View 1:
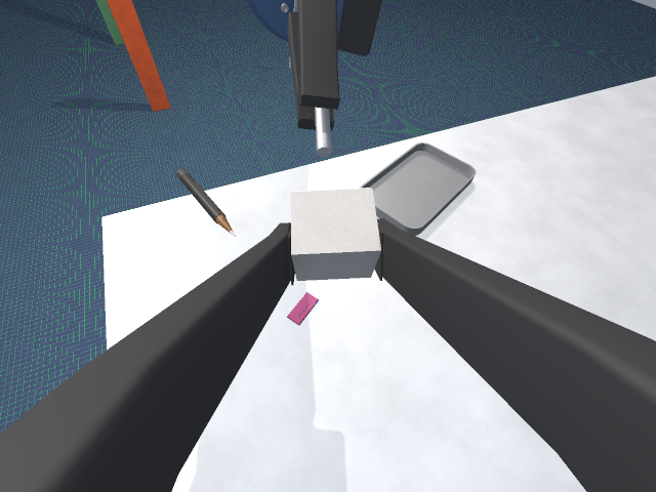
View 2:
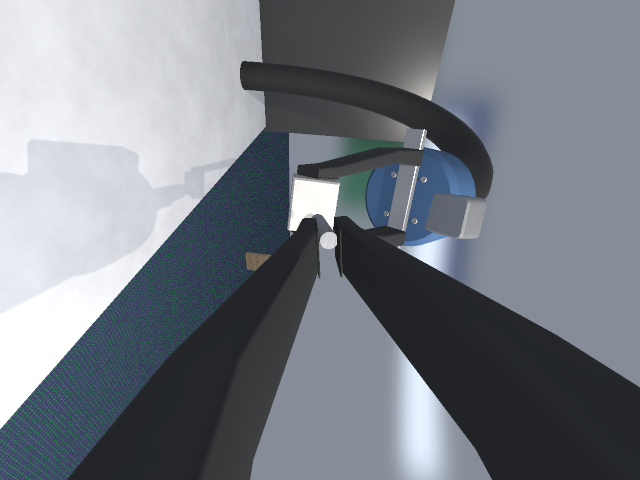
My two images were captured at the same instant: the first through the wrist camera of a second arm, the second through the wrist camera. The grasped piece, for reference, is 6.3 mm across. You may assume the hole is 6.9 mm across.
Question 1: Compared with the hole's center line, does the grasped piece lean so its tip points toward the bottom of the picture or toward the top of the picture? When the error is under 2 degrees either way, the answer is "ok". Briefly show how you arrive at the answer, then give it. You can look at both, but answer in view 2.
Tip at [317, 221]
20 mm back along its center line: [324, 233]
If it were straight, that would be at [321, 233]
The difference has a component of 0.1 px toward the top of the picture
At about 2.54 px/mm, that's 0.1 / 2.54 = 0.0 mm
Its tail end leans asin(0.0 / 20) = 0° that way
Final answer: ok
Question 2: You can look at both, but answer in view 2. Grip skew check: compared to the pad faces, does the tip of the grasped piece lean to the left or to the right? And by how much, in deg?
Left, 6 degrees
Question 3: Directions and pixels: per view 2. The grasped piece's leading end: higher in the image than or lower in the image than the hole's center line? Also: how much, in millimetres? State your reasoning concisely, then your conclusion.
Tip at [317, 221], hole at [310, 219]
Gap along the axis ≈ 26.6 mm
Pushed straight in, it lands at [313, 209]
Its miss has a component of 10.5 px toward the top of the picture
Scale that way ≈ 1.87 px/mm
Offset = 10.5 / 1.87 = 5.6 mm
Final answer: Higher, 5.6 mm
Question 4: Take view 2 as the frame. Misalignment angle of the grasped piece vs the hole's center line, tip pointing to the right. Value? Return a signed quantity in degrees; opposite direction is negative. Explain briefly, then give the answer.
Tip at [317, 221]
20 mm back along its center line: [324, 233]
If it were straight, that would be at [321, 233]
The difference has a component of 2.8 px to the right
At about 2.62 px/mm, that's 2.8 / 2.62 = 1.1 mm
Its tail end leans asin(1.1 / 20) = 3° that way, so its tip points to the left
Final answer: -3
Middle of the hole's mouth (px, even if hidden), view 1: [312, 208]
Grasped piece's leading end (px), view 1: [324, 152]
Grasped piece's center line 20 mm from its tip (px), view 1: [322, 115]
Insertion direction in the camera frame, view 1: [0.05, 0.90, -0.44]
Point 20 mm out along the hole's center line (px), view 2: [312, 229]
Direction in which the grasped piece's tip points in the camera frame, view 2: [-0.12, -0.28, 0.95]
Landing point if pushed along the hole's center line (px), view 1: [327, 206]
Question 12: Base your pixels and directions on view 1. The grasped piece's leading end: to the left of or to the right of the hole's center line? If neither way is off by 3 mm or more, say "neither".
Right
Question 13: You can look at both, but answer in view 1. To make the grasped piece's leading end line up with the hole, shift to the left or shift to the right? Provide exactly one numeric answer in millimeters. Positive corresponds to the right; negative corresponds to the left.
-5.8
